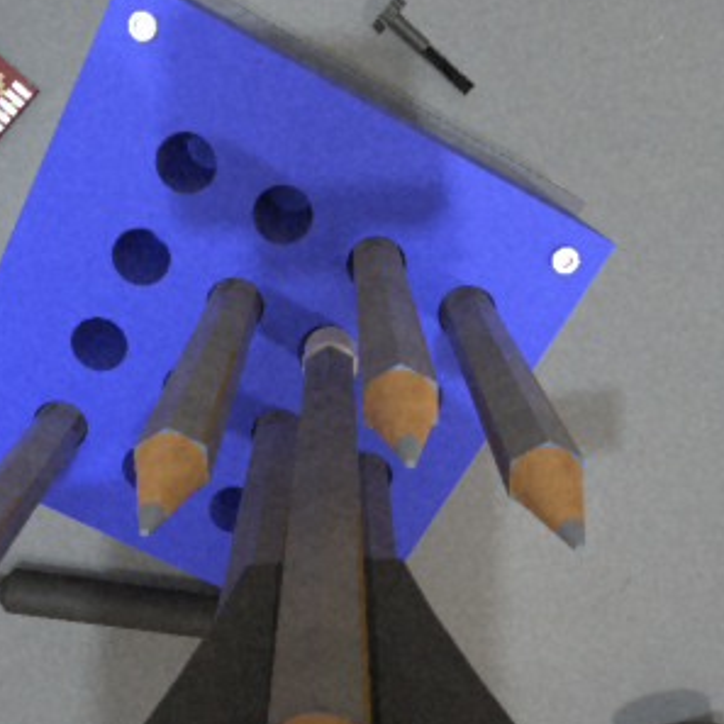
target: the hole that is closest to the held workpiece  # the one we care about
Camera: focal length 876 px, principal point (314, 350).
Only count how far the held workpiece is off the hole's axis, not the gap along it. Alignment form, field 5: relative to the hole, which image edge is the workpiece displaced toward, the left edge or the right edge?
Right edge
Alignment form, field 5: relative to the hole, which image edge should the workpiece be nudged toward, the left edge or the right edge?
Left edge
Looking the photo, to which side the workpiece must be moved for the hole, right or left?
Left
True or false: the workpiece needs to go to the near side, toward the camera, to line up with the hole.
False
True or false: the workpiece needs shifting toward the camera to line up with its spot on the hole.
False
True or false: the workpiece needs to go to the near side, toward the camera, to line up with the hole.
False
